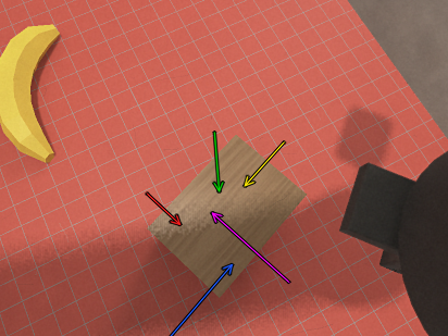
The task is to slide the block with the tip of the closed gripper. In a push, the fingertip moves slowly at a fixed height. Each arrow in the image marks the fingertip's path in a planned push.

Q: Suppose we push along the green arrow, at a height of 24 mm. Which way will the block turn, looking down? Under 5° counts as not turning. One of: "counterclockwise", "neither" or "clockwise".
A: clockwise
